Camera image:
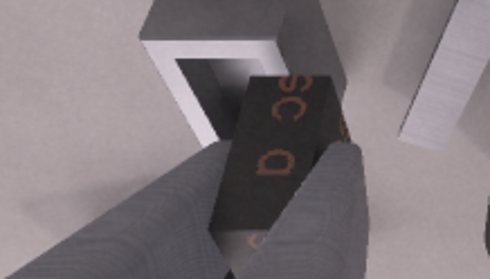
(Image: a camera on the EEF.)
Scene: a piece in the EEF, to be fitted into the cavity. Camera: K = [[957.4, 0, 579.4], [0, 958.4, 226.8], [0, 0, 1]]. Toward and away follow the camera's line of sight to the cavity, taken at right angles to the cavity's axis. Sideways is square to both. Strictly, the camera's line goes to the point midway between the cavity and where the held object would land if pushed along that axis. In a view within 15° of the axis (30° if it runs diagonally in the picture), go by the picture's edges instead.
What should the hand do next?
Tilt the piece's back end 2° left, pivoting on its leading end. Turn it 3° counterclockwise, as seen from its back end. Shift the piece 0.010 m left and 0.006 m farther from the camera. Then slide it straight in.
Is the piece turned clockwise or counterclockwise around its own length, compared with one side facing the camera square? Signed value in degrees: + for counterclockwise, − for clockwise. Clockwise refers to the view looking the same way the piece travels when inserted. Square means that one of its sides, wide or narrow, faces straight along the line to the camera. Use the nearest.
21
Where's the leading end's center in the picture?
(306, 117)
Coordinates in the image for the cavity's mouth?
(239, 103)
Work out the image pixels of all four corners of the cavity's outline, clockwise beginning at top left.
(173, 58), (259, 58), (297, 144), (221, 143)
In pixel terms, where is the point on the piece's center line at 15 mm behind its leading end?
(287, 199)
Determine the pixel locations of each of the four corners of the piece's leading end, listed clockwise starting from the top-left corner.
(250, 75), (331, 75), (356, 155), (283, 154)
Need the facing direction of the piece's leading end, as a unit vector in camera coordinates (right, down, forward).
[0.01, -0.83, 0.56]
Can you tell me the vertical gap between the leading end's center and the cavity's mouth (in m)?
0.004 m
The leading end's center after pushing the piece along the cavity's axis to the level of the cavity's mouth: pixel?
(311, 99)
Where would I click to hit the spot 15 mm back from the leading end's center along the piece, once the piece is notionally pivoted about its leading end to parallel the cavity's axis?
(283, 198)
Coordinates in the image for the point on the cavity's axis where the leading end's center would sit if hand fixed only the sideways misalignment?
(233, 121)
